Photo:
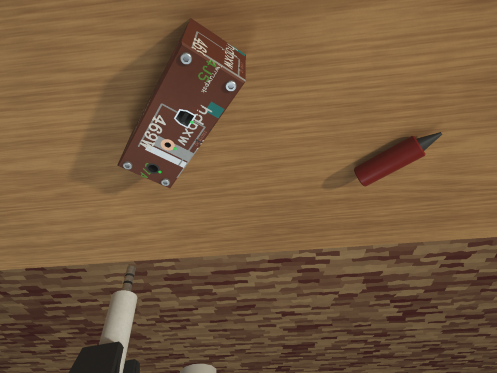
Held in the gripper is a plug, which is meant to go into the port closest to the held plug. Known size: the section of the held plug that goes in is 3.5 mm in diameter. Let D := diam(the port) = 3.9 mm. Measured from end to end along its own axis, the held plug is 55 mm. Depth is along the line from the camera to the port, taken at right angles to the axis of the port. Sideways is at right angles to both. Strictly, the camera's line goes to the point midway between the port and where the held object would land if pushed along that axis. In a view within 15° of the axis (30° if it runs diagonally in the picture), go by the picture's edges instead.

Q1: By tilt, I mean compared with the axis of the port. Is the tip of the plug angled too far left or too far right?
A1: Too far left

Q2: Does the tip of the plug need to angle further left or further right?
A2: Further right

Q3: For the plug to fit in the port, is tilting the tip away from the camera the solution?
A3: No

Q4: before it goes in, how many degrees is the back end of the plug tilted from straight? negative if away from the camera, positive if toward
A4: +5.4°
